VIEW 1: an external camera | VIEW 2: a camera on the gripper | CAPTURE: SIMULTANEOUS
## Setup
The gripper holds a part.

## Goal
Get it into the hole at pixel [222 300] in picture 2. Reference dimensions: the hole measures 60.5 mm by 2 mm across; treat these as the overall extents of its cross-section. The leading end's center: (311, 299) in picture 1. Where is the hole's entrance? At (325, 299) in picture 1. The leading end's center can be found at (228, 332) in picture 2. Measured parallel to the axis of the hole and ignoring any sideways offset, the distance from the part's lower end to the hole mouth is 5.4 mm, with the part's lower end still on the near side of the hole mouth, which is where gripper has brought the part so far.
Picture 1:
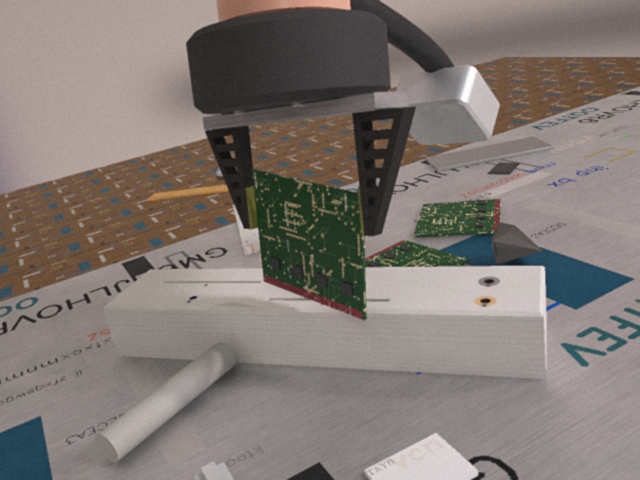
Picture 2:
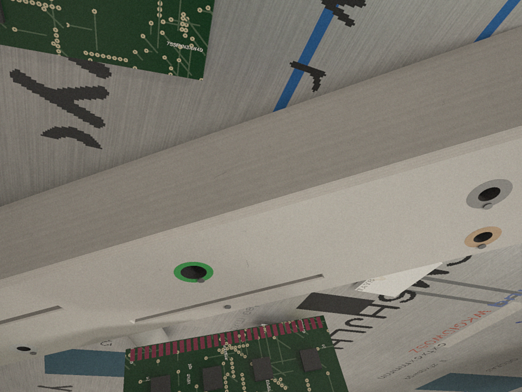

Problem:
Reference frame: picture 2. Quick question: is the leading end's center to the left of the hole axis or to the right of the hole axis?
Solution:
right

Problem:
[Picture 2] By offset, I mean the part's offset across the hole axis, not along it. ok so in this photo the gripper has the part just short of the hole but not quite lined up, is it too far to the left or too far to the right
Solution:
too far to the right

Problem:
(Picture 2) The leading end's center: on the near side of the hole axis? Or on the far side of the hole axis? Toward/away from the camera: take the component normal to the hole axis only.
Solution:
far side

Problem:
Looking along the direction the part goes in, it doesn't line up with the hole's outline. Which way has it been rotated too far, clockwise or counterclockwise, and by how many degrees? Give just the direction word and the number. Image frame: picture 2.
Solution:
clockwise 22

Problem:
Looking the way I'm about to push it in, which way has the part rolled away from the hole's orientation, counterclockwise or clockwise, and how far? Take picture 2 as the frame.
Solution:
Clockwise, 22°.

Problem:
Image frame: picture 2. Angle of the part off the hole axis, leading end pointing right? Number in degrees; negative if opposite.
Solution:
-6

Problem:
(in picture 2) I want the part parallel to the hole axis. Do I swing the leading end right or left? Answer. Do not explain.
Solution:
right

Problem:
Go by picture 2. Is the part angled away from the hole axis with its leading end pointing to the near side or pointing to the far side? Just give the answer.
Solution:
far side

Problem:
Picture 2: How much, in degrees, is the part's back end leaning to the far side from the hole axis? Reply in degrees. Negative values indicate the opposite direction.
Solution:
-3
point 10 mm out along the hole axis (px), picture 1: (322, 280)
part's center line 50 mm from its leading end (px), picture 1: (304, 195)
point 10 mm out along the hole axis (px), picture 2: (222, 334)
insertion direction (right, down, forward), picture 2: [-0.07, -0.74, 0.67]
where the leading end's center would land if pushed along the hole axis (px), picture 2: (228, 315)
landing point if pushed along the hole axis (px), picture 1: (314, 309)

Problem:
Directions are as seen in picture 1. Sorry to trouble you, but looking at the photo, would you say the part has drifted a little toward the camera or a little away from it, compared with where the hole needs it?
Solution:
toward

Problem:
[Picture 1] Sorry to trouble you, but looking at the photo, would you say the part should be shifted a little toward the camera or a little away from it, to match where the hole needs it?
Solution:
away
